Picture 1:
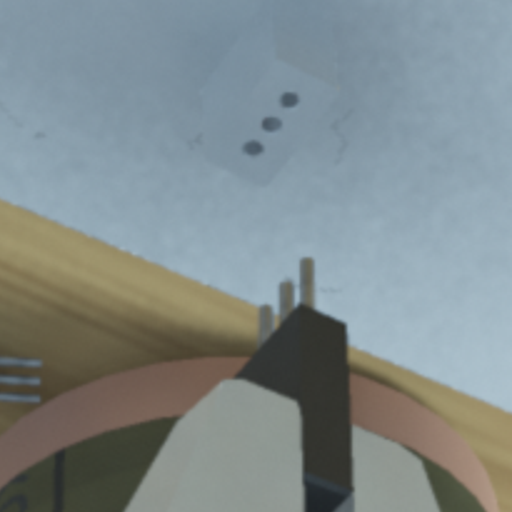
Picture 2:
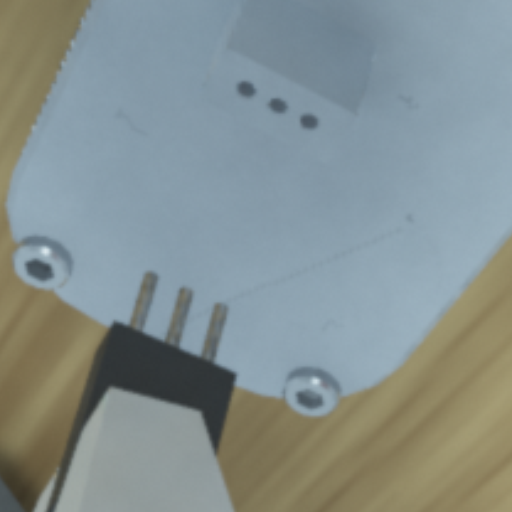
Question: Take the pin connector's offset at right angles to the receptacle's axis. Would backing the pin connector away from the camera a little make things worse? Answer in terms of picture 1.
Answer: No
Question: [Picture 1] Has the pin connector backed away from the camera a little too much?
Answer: No
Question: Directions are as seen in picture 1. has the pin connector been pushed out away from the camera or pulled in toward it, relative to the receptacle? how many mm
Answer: pulled in toward the camera, 1.9 mm
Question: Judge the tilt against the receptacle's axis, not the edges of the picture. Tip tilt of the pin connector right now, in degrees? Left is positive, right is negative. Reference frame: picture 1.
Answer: -3°
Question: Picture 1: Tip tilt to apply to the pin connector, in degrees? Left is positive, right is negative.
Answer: +3°
